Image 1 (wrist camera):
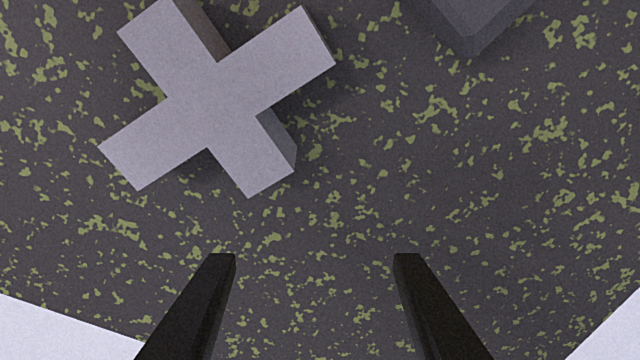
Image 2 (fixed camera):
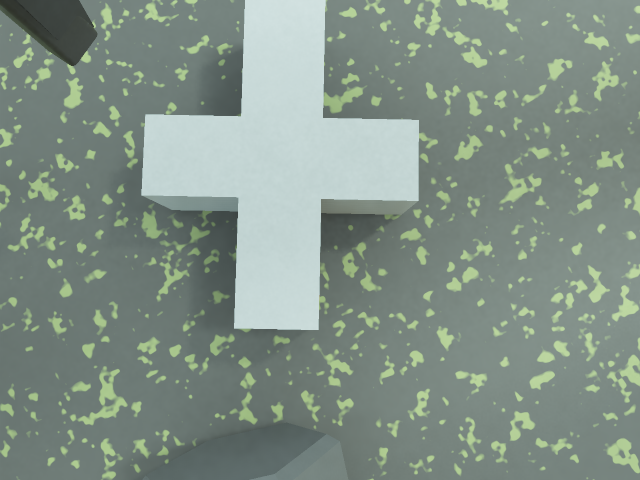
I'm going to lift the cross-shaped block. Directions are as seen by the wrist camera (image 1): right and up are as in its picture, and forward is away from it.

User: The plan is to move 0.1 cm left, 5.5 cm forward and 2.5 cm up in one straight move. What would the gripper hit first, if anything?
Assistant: The cross-shaped block

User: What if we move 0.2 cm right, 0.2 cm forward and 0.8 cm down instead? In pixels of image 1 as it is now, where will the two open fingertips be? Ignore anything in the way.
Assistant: (244, 284) and (399, 284)

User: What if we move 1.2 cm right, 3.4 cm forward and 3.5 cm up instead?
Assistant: (282, 161) and (407, 162)

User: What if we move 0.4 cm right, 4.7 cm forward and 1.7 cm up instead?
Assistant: (267, 203) and (383, 203)
